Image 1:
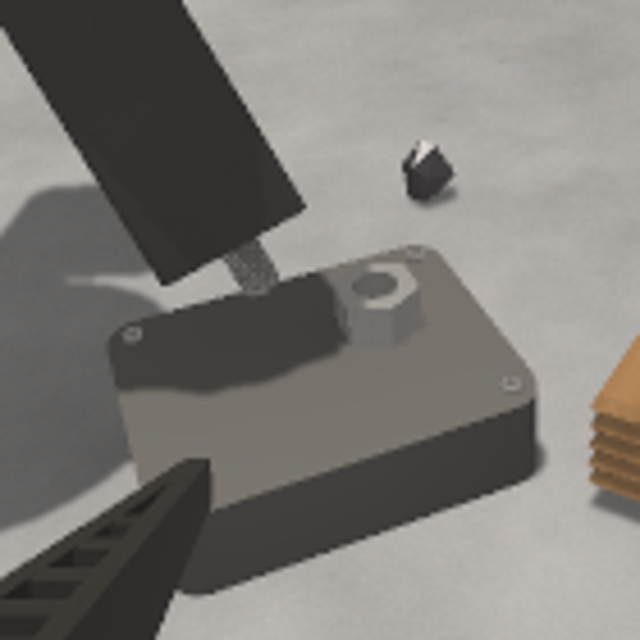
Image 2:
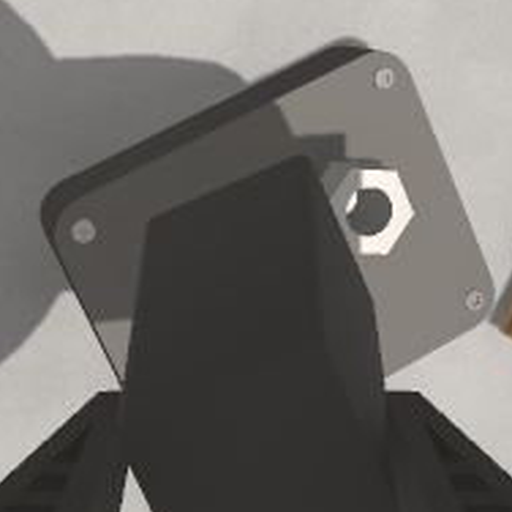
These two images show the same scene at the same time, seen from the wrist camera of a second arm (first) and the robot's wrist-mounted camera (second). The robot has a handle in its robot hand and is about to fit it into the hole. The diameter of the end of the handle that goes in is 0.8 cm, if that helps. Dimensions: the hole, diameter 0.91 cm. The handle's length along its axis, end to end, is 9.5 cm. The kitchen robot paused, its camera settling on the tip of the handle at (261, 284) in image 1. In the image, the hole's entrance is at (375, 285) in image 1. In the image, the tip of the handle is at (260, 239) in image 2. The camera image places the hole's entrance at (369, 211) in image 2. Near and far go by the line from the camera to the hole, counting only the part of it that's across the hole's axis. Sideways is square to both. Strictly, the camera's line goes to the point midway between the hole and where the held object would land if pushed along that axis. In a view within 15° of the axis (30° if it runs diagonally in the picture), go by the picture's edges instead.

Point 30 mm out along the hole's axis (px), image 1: (360, 152)
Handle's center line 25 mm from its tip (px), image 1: (200, 183)
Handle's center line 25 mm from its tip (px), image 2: (260, 280)
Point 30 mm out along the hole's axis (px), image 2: (440, 246)
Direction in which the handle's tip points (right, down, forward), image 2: [0.00, -0.18, 0.98]
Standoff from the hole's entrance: 3.4 mm
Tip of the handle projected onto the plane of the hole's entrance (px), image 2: (254, 235)
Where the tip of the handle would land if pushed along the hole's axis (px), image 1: (264, 297)
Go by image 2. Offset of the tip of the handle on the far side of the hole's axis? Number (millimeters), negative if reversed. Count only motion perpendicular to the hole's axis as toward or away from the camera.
-17.1
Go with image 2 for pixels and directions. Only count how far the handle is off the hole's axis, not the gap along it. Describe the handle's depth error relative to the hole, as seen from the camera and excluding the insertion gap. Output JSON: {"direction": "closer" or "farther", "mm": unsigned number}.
{"direction": "closer", "mm": 17.1}
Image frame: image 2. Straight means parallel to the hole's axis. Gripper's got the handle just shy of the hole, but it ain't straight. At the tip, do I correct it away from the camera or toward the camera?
Toward
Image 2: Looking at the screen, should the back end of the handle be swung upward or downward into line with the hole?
upward
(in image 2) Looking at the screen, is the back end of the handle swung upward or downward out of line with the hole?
downward
